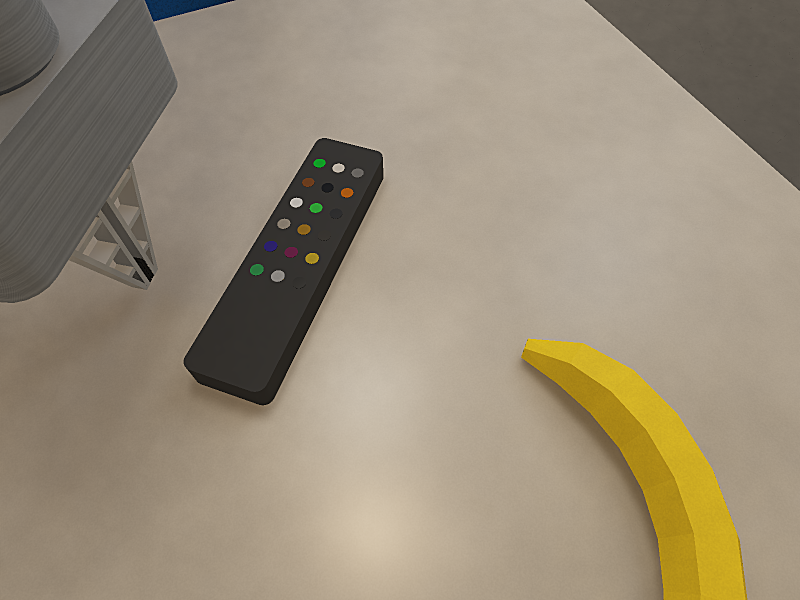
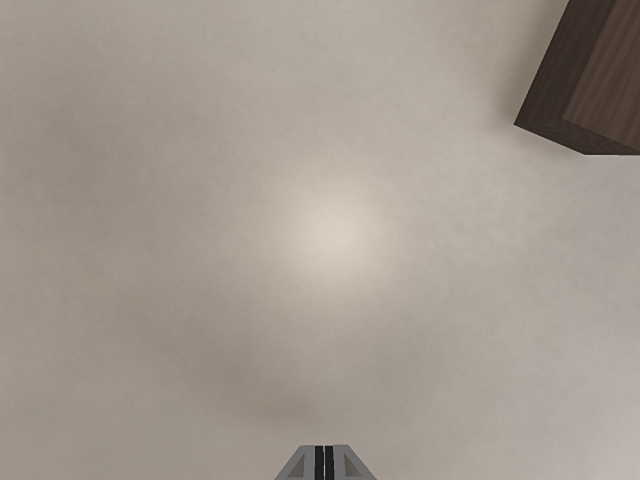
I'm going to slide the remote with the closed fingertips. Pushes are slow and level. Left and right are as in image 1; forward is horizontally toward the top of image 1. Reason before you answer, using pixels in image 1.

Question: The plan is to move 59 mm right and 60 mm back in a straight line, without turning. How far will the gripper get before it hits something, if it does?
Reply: Path of the gripper's tip: (145, 278) to (239, 385)
Height above the table: 12 mm to 11 mm
After 46 mm, a finger hits the remote at (191, 346).
Answer: About 46 mm
